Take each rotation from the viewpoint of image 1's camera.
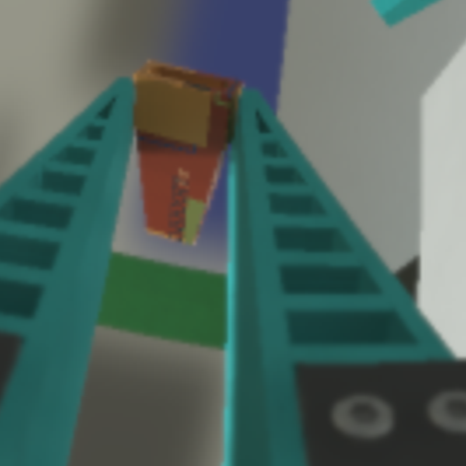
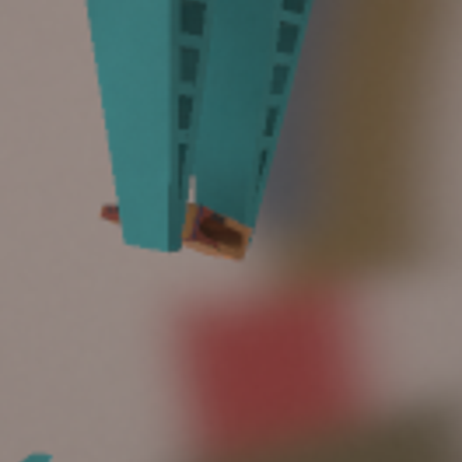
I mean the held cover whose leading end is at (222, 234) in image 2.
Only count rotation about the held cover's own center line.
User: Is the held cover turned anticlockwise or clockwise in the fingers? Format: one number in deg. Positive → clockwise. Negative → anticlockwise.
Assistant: +18
